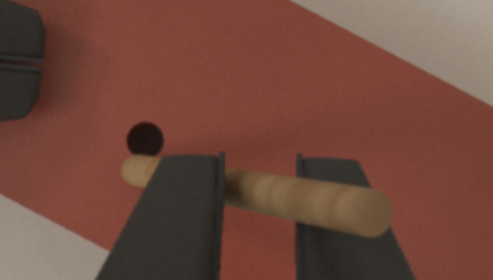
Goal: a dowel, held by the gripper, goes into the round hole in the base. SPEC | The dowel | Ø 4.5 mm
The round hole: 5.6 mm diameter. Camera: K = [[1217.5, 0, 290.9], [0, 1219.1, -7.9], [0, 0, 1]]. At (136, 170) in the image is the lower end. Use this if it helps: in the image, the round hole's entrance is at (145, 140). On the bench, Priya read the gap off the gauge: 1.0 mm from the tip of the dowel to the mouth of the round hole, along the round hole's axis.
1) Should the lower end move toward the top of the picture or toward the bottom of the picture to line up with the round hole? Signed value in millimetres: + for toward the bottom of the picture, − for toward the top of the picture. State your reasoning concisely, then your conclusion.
Lower end at (136, 170), round hole at (145, 140)
Gap along the axis ≈ 1.0 mm
Pushed straight in, it lands at (136, 170)
Its miss has a component of 29.7 px toward the bottom of the picture
Scale that way ≈ 6.83 px/mm
Offset = 29.7 / 6.83 = 4.3 mm
Answer: -4.3
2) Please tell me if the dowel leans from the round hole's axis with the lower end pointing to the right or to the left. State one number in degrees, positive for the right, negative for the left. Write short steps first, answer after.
Lower end at (136, 170)
50 mm back along its center line: (278, 196)
If it were straight, that would be at (116, 164)
The difference has a component of 162.2 px to the right
At about 9.27 px/mm, that's 162.2 / 9.27 = 17.5 mm
Its top leans asin(17.5 / 50) = 20° that way, so its lower end points to the left
Answer: -20
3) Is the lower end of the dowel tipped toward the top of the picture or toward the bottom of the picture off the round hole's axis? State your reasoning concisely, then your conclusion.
Lower end at (136, 170)
50 mm back along its center line: (278, 196)
If it were straight, that would be at (116, 164)
The difference has a component of 31.3 px toward the bottom of the picture
At about 9.37 px/mm, that's 31.3 / 9.37 = 3.3 mm
Its top leans asin(3.3 / 50) = 4° that way, so its lower end points toward the top of the picture
Answer: up
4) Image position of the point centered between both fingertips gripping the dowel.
(260, 171)
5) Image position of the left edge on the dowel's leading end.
(121, 170)
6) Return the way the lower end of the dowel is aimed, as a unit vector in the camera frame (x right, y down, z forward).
[-0.43, 0.07, 0.90]
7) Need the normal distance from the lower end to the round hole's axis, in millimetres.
4.5 mm
